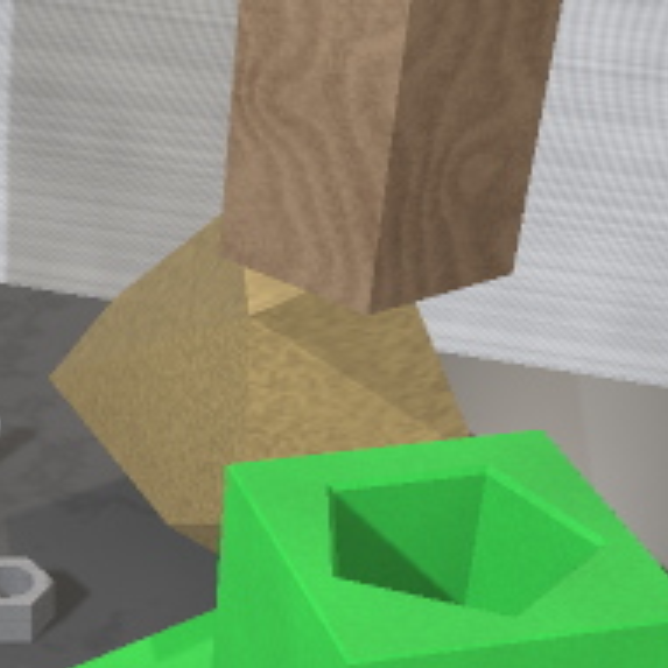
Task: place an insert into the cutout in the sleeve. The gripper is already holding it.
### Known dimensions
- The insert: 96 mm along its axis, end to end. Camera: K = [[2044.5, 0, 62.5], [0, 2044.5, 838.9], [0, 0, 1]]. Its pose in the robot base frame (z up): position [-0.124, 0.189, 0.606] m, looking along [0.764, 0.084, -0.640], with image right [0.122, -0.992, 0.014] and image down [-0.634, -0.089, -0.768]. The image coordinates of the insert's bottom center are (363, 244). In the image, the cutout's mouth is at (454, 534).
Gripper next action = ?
Roll the insert 18.5° counterclockwise, as seen from its tail end. Move the insert 13.2 mm right and 2.6 mm toward the camera. Then slide it straight in.
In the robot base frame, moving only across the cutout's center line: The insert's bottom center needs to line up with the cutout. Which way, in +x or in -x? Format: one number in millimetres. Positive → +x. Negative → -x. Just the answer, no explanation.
-3.5
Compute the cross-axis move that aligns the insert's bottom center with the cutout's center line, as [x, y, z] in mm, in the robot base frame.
[-3.5, -13.0, 0.0]
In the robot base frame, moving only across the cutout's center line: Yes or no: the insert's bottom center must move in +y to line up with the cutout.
No
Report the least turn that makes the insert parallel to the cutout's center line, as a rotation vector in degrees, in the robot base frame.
[-1, 2, 0]
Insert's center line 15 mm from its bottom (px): (383, 95)
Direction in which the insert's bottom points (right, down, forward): [-0.02, 0.75, 0.67]
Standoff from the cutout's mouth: 30.4 mm
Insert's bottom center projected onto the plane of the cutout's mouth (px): (333, 508)
